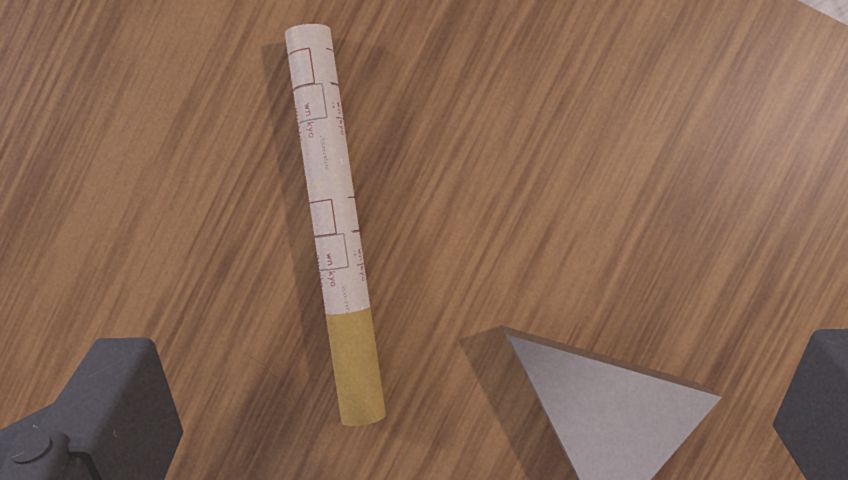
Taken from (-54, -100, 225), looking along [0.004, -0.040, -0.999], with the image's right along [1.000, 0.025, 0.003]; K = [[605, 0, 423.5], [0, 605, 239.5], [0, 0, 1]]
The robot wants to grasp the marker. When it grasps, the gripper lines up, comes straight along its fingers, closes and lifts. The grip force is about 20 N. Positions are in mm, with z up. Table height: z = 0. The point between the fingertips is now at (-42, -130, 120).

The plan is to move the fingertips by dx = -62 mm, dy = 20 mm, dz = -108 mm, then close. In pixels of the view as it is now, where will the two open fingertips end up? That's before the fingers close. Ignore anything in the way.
(122, 239) and (432, 235)

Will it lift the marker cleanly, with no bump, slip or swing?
Yes.
